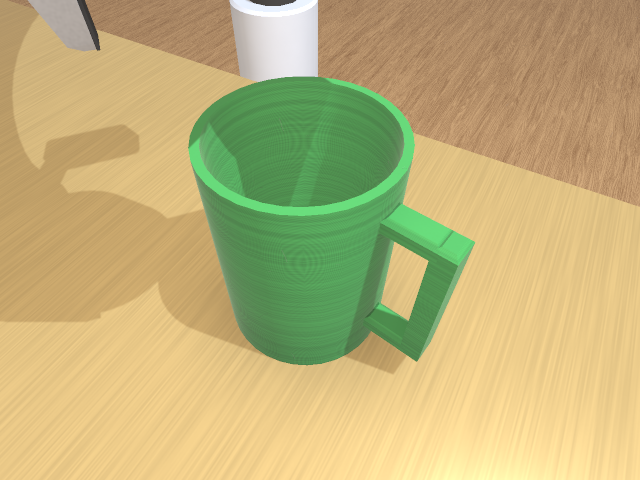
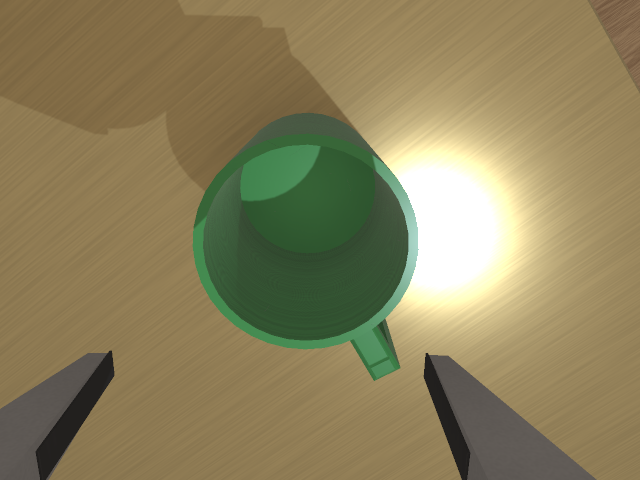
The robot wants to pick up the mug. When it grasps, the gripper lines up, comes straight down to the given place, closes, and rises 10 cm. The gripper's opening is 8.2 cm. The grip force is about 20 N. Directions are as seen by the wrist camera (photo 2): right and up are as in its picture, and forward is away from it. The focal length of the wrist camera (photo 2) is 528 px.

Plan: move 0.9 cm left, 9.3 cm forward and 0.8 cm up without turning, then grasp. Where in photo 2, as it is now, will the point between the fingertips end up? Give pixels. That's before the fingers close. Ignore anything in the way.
(269, 295)

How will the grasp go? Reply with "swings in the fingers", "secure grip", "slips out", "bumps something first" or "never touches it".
bumps something first
